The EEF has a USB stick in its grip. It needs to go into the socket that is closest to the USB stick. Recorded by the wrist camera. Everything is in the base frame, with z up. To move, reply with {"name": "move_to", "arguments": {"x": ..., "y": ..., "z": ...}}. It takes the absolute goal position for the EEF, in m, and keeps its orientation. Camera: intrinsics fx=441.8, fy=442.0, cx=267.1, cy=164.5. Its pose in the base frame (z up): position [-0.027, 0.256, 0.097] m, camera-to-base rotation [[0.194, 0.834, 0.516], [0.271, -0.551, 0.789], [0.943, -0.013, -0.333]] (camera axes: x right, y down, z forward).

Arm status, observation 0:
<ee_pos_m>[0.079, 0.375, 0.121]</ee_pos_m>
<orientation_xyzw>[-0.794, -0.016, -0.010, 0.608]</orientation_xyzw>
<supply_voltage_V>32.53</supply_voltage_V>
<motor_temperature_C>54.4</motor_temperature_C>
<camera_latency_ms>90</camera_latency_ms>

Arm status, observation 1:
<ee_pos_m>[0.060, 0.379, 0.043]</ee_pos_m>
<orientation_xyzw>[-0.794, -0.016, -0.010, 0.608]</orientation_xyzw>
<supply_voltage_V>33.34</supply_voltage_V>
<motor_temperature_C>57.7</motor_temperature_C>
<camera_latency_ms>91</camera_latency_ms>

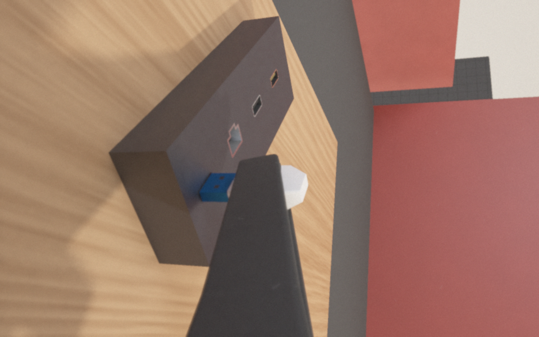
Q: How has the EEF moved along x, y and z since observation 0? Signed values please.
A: [-0.019, 0.004, -0.078]
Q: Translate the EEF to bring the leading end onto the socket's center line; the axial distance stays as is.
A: {"name": "move_to", "arguments": {"x": 0.060, "y": 0.379, "z": 0.043}}
